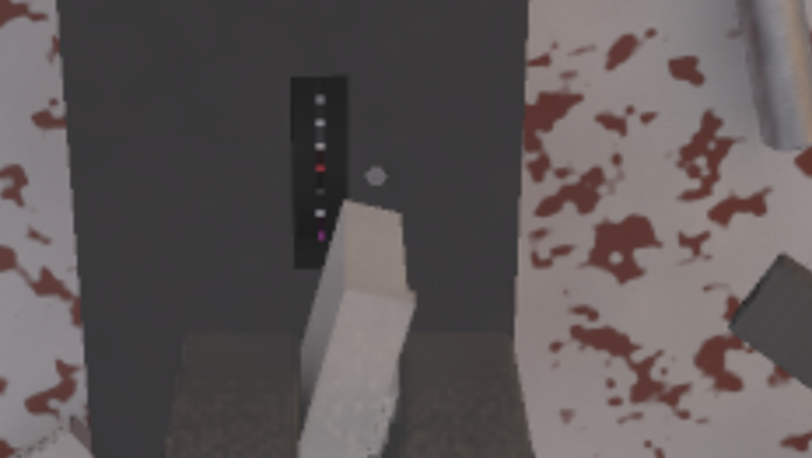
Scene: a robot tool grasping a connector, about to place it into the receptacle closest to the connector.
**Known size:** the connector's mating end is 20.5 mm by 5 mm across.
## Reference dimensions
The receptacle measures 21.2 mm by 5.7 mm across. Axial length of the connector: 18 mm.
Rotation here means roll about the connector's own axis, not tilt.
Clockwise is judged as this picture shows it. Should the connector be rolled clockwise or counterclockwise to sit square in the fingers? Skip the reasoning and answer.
Counterclockwise
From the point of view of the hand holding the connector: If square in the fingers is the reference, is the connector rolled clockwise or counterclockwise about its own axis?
Clockwise
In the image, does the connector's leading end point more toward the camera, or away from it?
Away
